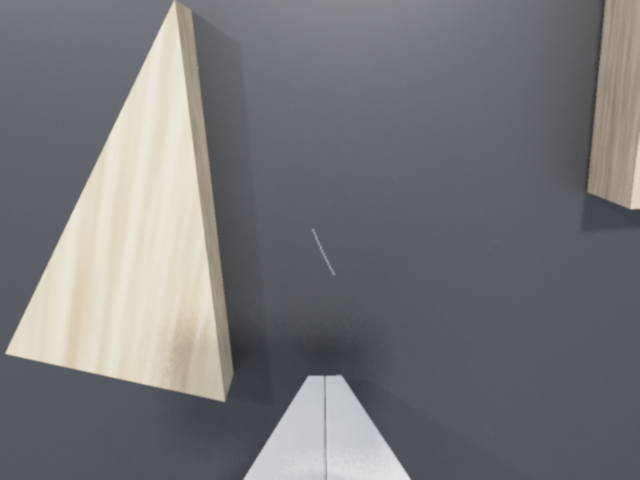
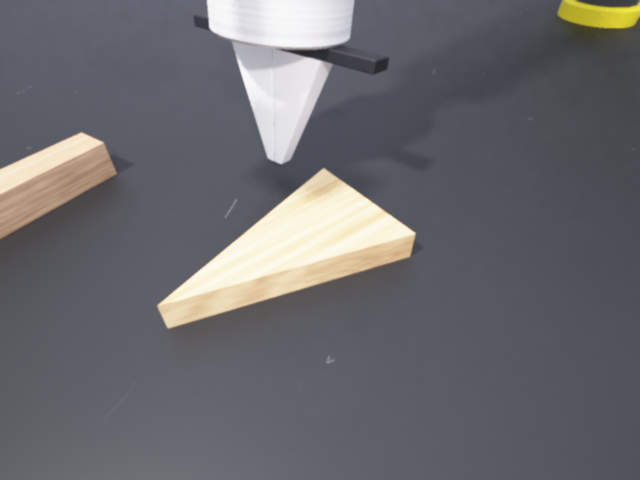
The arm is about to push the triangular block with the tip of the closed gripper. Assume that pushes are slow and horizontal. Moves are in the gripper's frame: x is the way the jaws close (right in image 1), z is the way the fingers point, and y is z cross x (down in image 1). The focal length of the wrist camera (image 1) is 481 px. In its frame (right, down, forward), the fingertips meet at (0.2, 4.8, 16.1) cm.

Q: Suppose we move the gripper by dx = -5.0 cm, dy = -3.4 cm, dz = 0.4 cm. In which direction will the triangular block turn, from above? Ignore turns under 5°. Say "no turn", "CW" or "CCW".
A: CW

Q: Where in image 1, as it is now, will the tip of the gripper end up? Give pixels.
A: (164, 291)

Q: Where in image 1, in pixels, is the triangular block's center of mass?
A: (142, 262)

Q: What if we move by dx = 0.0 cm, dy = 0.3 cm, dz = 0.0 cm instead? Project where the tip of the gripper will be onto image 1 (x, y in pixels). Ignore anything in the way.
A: (325, 391)
